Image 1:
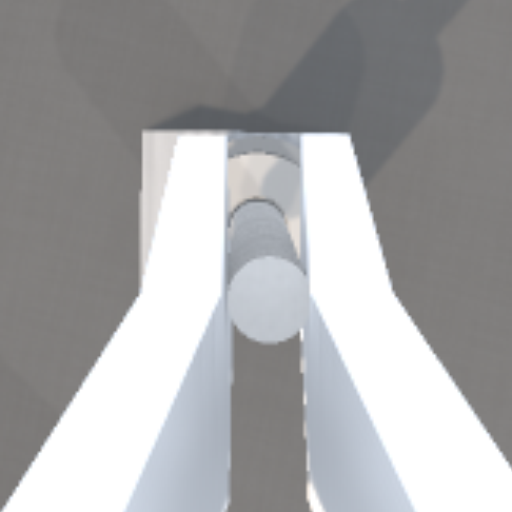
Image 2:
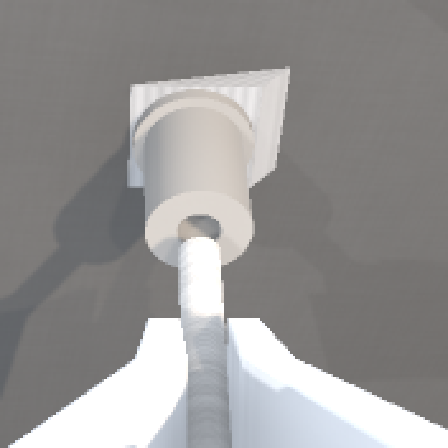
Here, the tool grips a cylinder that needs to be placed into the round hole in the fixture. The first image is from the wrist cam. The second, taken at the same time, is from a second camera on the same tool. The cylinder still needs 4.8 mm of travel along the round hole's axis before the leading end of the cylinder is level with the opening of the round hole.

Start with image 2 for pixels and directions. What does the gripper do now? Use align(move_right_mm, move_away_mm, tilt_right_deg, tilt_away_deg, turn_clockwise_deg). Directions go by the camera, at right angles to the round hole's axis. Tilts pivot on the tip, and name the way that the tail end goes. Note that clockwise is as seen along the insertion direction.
align(0.1, -0.1, 1, 2, 0)
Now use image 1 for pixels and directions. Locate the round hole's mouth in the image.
[257, 227]
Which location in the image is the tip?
[258, 230]
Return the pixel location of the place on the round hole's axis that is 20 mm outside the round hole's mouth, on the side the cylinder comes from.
[256, 241]
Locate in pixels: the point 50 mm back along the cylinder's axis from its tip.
[268, 294]
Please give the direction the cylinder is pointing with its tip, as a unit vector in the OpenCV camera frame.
[0.01, 0.10, 0.99]
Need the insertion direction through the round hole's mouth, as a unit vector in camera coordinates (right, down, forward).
[0.03, 0.13, 0.99]
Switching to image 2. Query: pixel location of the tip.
[199, 252]
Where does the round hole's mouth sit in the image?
[199, 232]
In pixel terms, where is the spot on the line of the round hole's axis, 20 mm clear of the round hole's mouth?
[204, 319]
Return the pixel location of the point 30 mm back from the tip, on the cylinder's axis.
[205, 391]
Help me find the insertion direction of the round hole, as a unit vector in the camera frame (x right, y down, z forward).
[0.00, -0.72, 0.70]
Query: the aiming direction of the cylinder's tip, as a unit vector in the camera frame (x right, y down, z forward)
[0.02, -0.70, 0.72]
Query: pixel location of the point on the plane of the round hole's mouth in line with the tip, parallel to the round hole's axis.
[198, 232]
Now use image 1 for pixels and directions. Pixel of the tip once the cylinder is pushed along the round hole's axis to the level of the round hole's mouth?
[258, 227]
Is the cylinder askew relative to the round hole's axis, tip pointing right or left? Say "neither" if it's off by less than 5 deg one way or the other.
neither
